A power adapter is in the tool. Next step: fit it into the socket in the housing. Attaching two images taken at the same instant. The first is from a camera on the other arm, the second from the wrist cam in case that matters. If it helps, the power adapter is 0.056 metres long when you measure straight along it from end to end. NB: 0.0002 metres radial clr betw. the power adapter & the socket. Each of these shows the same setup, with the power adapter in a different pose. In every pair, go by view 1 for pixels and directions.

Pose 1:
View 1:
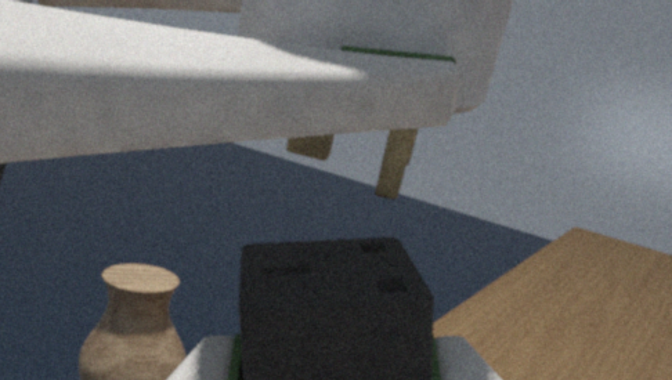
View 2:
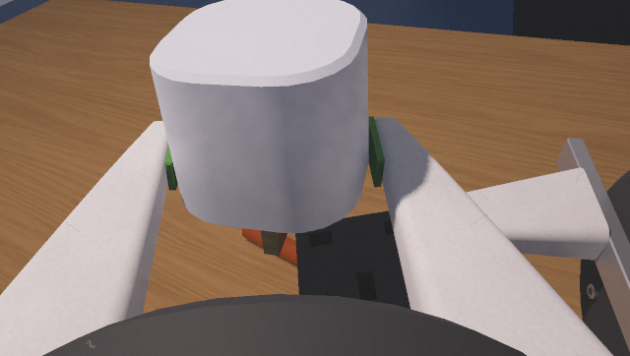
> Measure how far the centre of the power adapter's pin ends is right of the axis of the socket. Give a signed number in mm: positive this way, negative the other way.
+3.6
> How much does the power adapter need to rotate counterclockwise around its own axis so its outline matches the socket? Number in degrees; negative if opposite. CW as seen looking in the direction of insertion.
+15
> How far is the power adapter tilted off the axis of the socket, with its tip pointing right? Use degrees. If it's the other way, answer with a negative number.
-12
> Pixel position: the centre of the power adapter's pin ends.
(345, 164)
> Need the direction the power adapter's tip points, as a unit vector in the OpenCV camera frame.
[-0.19, 0.85, 0.49]
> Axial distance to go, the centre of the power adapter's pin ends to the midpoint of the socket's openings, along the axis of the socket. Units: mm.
14.6 mm

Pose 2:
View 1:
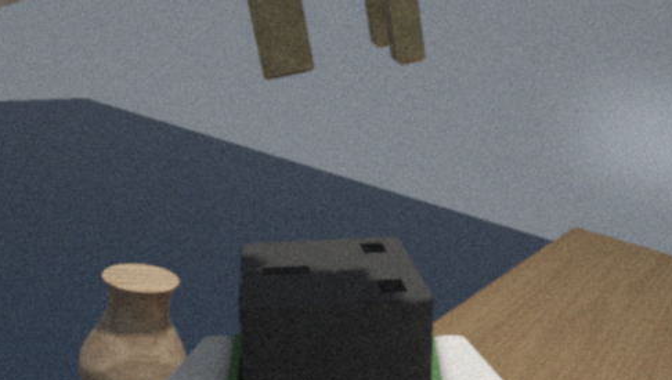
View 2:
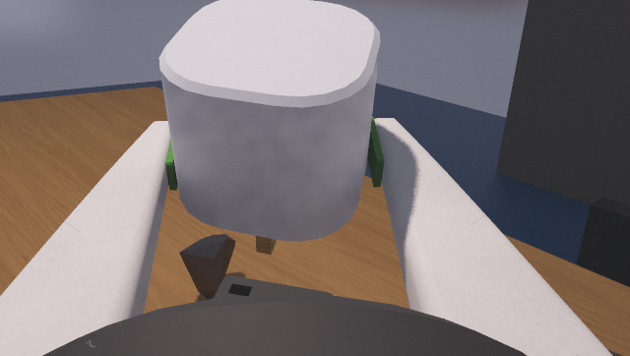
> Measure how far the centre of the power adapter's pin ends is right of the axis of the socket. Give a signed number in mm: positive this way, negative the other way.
+2.1
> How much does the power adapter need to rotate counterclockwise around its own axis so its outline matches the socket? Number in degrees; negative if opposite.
0
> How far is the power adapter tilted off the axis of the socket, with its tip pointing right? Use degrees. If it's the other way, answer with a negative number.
+9
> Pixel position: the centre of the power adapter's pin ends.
(336, 64)
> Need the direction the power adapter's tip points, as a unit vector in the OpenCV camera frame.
[0.18, 0.88, 0.44]
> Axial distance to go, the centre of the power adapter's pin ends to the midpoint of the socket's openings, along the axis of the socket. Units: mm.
34.3 mm
